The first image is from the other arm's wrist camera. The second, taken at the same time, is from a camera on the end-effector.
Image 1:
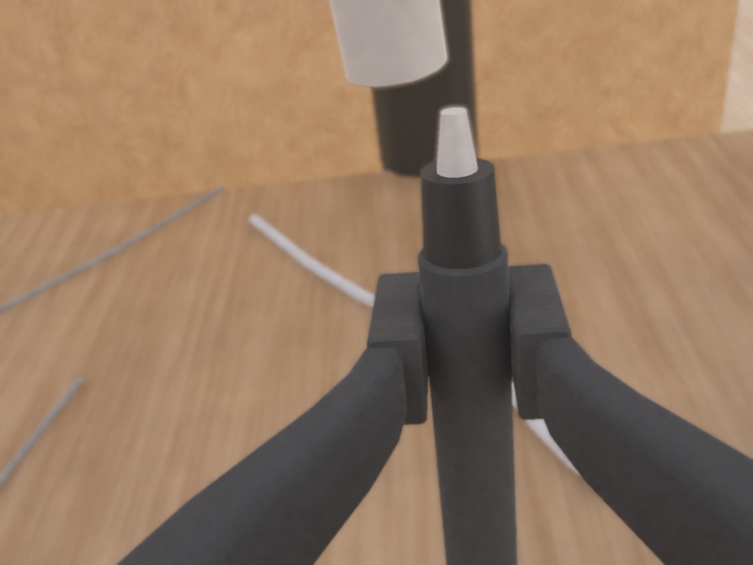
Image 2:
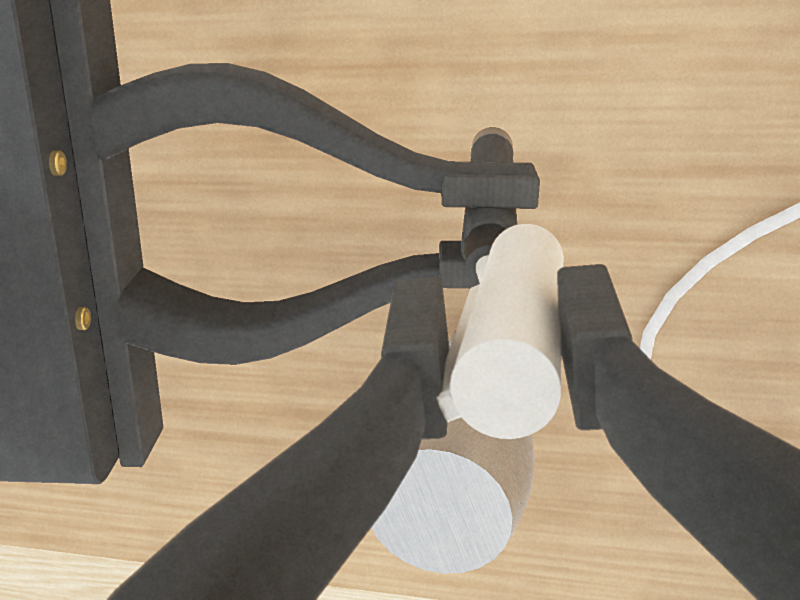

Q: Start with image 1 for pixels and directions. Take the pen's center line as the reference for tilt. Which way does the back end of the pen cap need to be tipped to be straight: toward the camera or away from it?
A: The back end needs to be tipped away from the camera.
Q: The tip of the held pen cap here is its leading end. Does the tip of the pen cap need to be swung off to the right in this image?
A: No.
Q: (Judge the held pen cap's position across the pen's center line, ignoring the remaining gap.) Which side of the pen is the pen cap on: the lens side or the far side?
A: the far side
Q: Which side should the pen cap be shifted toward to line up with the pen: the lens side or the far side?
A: the lens side
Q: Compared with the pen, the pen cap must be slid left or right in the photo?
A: Right
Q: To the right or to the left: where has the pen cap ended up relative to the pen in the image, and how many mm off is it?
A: To the left, 6.6 mm
